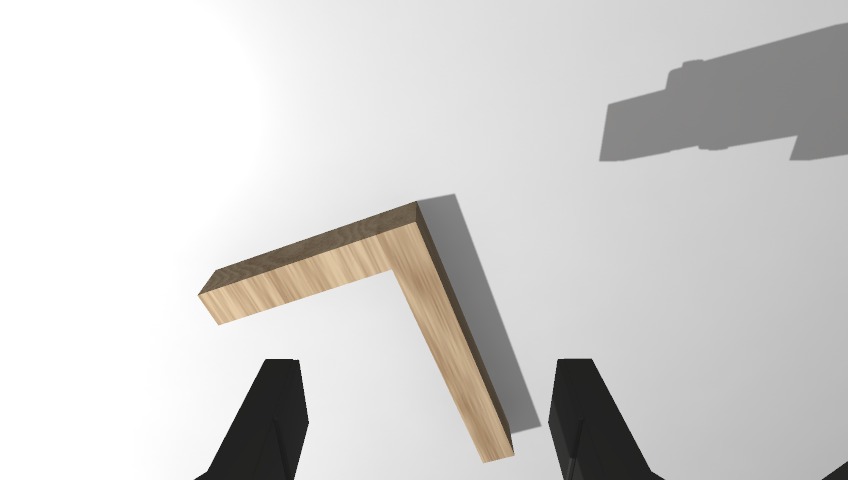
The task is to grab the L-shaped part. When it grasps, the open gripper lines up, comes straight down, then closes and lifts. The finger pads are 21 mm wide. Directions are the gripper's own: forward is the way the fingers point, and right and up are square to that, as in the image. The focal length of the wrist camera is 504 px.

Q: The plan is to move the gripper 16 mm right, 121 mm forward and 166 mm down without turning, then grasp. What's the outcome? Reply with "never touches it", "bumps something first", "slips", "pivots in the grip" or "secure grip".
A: bumps something first

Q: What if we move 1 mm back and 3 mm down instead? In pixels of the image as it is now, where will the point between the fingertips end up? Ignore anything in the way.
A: [428, 403]

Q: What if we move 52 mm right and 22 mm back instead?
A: [678, 468]
